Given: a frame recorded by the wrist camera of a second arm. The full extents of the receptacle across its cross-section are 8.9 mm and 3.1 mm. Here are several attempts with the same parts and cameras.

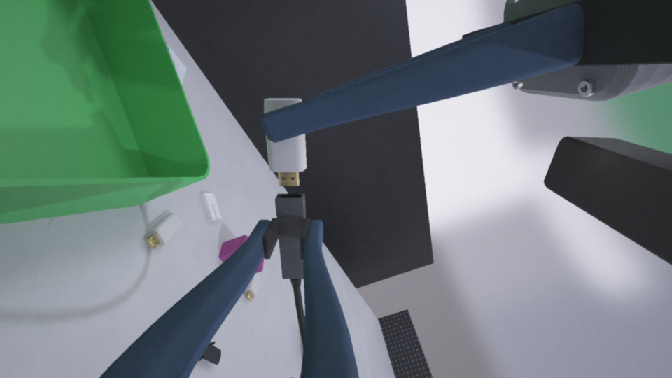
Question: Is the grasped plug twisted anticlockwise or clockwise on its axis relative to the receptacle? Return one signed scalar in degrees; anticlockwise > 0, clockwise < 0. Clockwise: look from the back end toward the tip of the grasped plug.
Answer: 0
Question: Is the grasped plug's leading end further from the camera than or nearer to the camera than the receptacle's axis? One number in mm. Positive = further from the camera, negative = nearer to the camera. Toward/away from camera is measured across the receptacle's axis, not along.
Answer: 0.0
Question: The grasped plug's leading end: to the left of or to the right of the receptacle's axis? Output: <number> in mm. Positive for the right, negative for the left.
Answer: 0.0
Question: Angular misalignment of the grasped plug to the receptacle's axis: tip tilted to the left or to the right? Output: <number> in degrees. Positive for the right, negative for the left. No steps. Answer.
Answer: 0
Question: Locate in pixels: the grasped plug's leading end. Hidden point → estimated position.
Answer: (289, 185)
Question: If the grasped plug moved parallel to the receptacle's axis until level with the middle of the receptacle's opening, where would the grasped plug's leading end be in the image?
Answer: (290, 195)

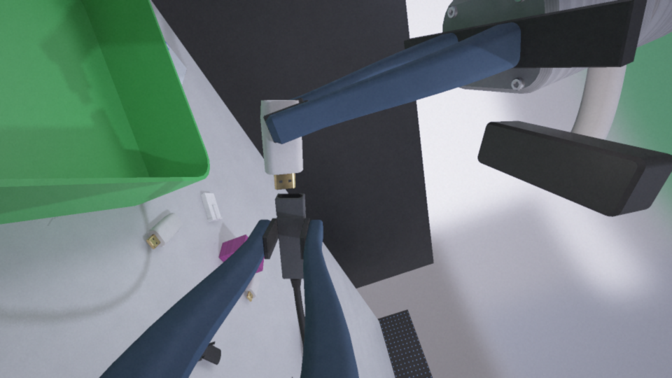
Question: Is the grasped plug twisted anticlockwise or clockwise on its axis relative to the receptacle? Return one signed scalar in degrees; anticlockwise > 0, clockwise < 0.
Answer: +20
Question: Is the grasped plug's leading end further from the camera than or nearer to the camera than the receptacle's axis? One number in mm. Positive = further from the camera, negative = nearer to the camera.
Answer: -2.2
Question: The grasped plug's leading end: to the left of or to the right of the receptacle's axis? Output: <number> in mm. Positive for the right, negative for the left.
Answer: -1.7
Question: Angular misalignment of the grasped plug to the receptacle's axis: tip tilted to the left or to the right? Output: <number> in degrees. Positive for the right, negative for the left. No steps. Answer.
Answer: -1
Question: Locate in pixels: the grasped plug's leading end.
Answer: (285, 188)
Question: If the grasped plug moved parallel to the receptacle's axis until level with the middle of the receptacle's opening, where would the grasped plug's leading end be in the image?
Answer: (286, 198)
